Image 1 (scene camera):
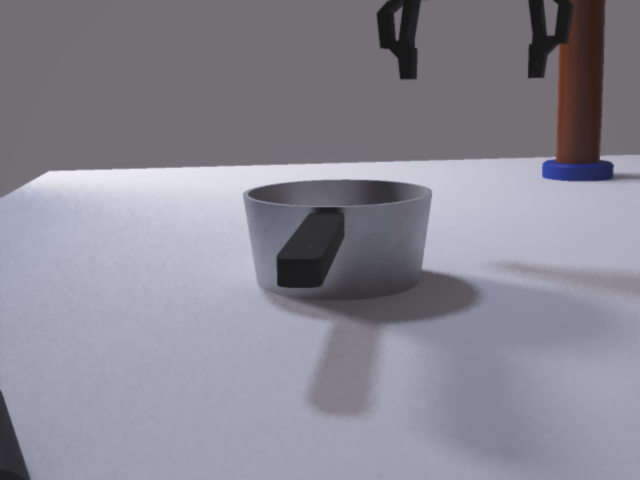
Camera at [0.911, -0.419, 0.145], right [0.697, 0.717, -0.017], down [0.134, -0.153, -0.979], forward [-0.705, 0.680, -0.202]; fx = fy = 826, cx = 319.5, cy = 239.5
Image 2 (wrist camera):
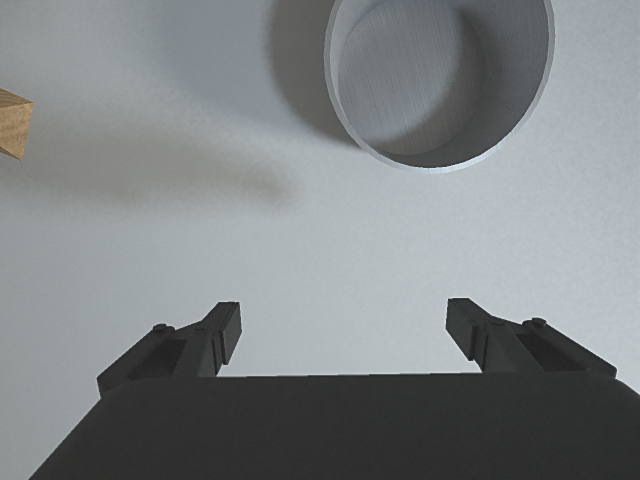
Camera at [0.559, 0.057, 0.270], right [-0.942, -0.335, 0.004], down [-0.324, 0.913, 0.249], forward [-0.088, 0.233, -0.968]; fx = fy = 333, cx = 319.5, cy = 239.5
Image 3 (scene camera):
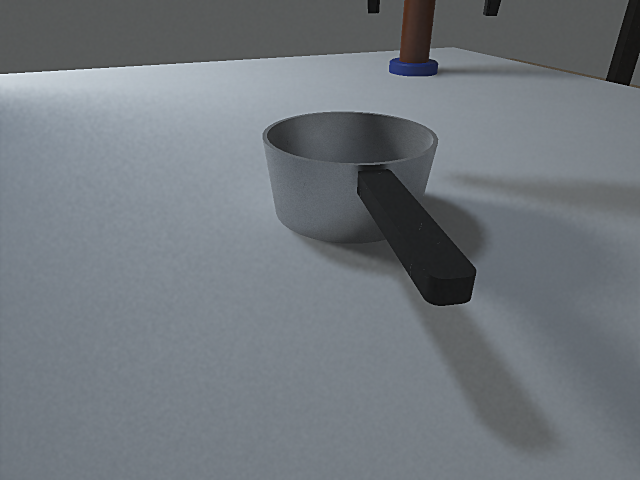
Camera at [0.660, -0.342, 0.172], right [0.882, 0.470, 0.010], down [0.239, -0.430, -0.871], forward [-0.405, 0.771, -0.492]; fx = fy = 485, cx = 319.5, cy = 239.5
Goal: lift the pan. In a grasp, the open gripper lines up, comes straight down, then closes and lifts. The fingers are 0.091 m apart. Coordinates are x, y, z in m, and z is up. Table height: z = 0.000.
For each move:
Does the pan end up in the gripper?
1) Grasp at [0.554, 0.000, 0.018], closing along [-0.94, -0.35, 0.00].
Yes
